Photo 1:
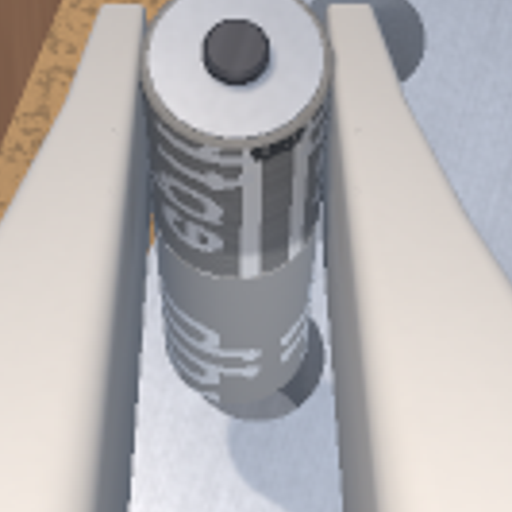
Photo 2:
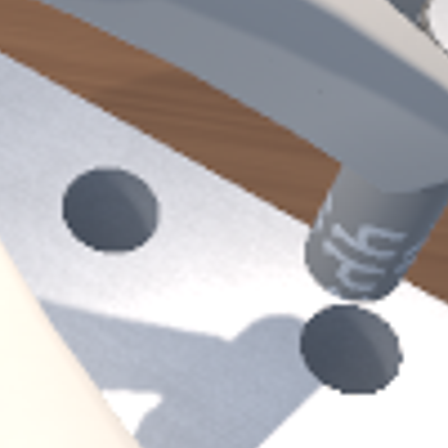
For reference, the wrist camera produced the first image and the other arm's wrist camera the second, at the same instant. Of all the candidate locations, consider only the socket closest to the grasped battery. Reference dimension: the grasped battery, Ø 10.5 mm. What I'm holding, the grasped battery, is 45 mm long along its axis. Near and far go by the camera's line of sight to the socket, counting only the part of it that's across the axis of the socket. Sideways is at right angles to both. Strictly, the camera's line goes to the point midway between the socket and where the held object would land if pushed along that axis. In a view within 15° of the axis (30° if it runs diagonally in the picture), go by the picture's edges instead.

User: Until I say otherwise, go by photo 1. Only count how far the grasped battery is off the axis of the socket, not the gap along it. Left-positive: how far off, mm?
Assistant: 2 mm
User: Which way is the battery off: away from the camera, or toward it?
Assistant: toward
